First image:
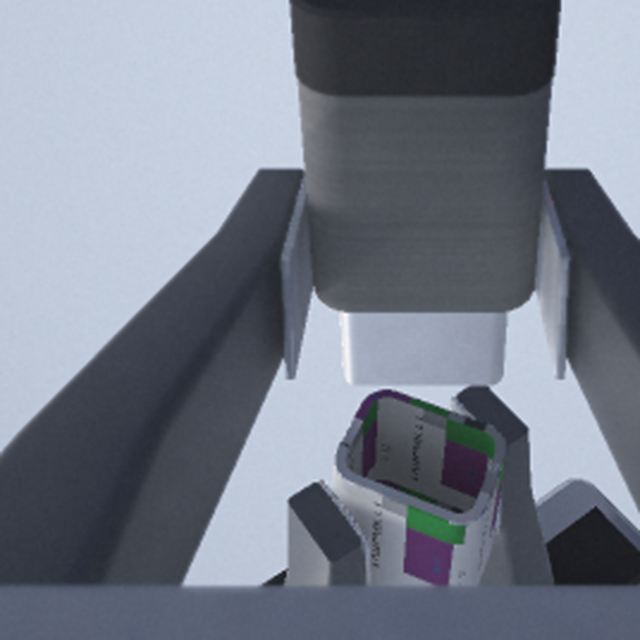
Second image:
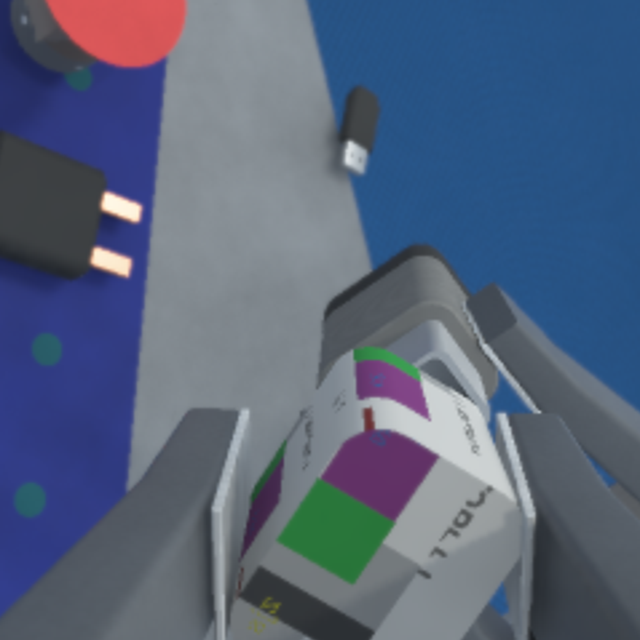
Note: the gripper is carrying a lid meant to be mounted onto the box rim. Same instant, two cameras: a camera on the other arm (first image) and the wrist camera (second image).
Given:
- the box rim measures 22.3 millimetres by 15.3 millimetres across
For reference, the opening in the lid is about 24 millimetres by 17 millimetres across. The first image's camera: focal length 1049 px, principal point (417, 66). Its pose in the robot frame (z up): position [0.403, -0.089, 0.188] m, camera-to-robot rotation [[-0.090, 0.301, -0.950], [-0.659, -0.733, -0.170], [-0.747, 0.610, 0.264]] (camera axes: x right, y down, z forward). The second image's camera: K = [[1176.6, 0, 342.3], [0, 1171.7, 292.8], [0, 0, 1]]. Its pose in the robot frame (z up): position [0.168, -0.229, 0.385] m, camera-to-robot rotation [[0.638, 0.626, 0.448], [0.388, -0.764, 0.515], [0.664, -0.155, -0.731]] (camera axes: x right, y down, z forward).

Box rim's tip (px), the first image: (423, 342)
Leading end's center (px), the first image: (421, 452)
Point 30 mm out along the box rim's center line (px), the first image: (422, 471)
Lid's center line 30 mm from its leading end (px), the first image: (413, 547)
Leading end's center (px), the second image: (367, 467)
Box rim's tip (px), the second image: (411, 420)
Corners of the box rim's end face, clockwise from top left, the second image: (326, 421), (441, 344), (496, 418), (382, 493)
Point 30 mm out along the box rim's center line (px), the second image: (419, 501)
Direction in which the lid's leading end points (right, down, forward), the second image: [-0.01, -0.22, 0.98]
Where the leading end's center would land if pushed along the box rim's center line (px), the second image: (366, 359)
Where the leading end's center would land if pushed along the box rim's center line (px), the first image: (421, 279)
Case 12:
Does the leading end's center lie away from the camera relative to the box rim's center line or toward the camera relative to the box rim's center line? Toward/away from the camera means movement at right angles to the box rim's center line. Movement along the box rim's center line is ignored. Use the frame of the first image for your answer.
Away
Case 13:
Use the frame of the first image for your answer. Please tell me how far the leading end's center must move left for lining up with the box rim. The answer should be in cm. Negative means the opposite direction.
-0.03
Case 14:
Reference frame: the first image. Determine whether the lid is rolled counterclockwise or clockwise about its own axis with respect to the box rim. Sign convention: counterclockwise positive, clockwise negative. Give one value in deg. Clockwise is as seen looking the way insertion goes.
22
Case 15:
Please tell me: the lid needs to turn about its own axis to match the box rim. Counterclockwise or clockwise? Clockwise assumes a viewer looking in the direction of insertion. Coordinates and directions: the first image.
Clockwise
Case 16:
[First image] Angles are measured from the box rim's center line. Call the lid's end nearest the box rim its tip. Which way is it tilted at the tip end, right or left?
right
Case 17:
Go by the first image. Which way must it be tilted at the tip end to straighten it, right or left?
left
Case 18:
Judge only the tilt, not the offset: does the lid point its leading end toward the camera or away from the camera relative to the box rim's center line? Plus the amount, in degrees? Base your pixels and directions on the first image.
Toward, 1 deg
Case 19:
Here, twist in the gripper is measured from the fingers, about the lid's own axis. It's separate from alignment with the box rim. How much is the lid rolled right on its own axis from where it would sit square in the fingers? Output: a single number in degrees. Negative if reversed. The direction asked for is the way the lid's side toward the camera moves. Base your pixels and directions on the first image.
32
